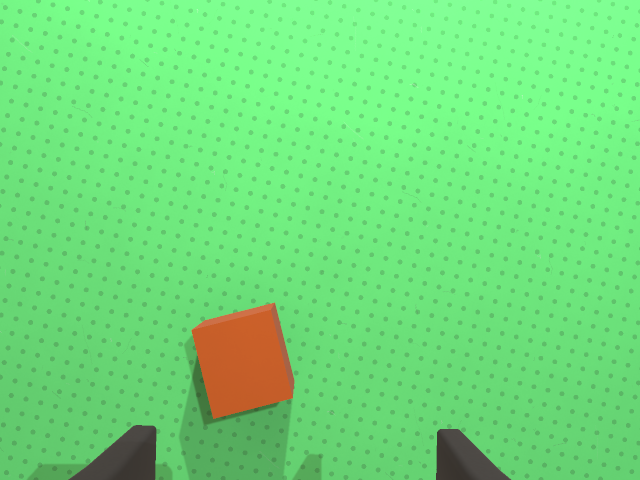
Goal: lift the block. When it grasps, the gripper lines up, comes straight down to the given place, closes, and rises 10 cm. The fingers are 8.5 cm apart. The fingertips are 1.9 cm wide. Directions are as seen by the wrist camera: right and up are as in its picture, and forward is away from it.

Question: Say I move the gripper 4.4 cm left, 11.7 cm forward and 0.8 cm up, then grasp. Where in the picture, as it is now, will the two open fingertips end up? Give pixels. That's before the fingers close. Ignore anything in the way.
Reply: (148, 345) and (304, 348)

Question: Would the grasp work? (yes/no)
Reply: yes

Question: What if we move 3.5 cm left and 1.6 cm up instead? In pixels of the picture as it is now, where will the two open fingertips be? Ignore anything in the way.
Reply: (39, 403) and (322, 406)

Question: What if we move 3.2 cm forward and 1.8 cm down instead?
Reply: (185, 467) and (415, 470)
